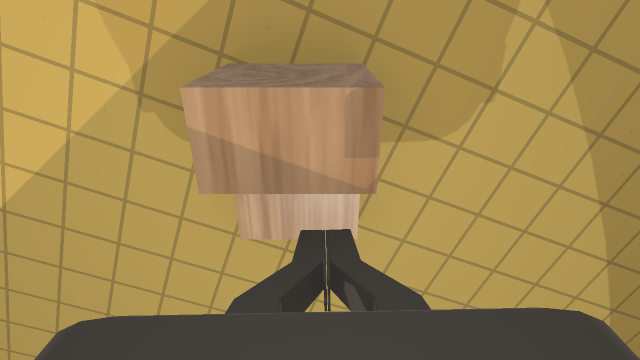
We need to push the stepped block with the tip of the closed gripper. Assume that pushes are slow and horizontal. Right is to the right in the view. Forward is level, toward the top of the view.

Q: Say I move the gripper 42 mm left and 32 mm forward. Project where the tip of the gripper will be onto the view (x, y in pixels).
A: [201, 166]

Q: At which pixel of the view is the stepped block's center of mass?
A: [294, 142]

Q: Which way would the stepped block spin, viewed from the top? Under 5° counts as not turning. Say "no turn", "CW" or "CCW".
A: CW

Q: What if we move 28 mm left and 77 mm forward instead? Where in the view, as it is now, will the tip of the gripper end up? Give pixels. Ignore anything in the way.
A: [229, 19]

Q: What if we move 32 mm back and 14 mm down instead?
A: [324, 281]

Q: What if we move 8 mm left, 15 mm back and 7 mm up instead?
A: [305, 287]

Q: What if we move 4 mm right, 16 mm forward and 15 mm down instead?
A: [335, 189]

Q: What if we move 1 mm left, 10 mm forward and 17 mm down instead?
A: [323, 199]

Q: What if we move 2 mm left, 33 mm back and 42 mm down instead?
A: [319, 245]

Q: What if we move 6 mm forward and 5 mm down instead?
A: [325, 224]
